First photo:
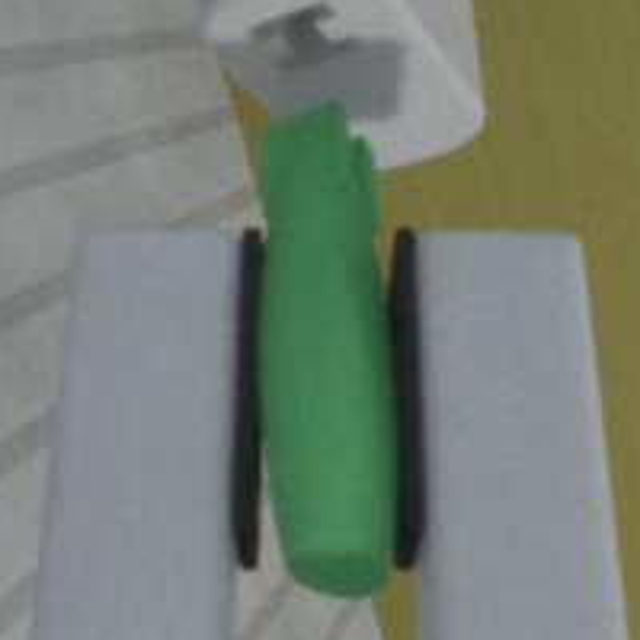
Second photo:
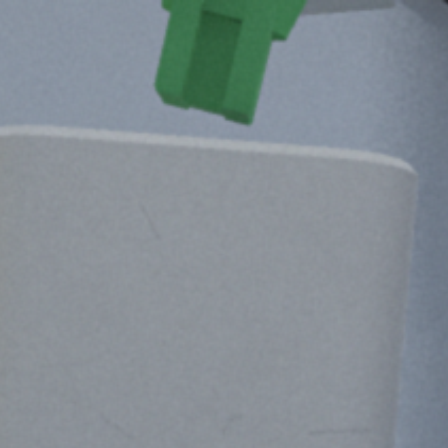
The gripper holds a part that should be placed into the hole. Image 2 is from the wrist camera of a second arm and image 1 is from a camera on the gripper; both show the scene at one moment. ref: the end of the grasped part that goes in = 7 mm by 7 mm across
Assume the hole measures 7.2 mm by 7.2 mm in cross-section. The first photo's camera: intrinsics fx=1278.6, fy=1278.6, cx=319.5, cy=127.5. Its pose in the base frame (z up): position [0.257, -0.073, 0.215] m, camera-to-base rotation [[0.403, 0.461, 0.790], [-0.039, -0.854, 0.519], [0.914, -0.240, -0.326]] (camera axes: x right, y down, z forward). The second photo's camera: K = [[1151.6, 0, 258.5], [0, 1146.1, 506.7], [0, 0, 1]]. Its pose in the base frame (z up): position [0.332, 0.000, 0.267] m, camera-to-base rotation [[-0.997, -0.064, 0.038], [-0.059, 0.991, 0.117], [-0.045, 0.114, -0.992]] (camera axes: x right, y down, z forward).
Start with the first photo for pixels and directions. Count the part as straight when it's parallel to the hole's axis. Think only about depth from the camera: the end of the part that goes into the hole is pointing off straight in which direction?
Away from the camera
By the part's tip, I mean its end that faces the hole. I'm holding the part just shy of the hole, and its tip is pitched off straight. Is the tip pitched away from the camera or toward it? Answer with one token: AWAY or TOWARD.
AWAY
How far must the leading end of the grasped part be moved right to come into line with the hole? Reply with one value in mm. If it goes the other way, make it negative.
-0.8
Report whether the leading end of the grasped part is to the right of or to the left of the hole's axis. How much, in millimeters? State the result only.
right, 0.8 mm
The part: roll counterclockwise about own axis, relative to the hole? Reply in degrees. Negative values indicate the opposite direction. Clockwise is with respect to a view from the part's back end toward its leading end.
0
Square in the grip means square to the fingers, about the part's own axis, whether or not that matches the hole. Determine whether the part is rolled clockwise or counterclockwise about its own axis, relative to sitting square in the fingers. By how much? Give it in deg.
counterclockwise, 27°
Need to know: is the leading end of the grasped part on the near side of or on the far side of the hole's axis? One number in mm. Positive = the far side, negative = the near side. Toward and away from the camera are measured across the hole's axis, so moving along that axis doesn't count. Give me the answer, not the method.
8.3
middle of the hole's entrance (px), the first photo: (304, 39)
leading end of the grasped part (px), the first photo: (318, 137)
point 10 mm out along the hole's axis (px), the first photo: (309, 147)
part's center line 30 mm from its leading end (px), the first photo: (332, 466)
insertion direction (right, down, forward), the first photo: [-0.04, -0.85, 0.53]
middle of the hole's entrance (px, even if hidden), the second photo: (308, 167)
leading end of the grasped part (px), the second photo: (204, 109)
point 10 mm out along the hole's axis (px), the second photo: (319, 20)
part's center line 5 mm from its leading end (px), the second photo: (220, 38)
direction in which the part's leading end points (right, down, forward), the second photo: [-0.25, 0.95, 0.20]
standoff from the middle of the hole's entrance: 4.1 mm
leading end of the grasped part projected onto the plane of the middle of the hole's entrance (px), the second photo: (200, 165)
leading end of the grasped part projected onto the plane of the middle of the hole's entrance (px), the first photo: (316, 96)
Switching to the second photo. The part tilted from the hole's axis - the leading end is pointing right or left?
left
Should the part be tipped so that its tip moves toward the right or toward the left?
Its tip should move toward the right.
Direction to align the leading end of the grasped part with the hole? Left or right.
right
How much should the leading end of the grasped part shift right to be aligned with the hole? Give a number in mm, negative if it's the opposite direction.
7.8
